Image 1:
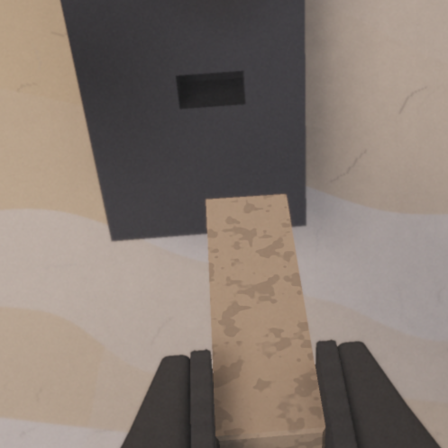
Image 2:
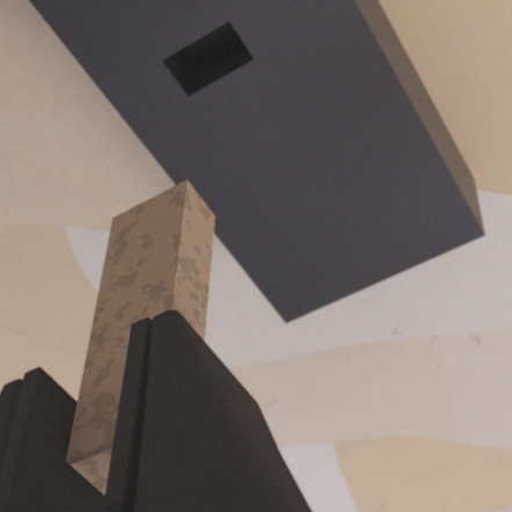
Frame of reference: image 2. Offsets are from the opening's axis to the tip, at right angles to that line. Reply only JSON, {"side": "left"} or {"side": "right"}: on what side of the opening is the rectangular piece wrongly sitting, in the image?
{"side": "left"}
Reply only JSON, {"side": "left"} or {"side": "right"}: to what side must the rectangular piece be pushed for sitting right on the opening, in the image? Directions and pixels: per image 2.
{"side": "right"}
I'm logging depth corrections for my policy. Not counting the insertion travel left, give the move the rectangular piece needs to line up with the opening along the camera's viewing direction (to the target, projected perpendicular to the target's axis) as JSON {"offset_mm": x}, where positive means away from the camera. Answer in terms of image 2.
{"offset_mm": -2.0}
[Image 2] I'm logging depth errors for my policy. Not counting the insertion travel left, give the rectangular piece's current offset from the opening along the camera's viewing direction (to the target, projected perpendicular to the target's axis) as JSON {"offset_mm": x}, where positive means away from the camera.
{"offset_mm": 2.0}
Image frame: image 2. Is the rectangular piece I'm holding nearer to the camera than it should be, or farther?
It's farther than it should be.
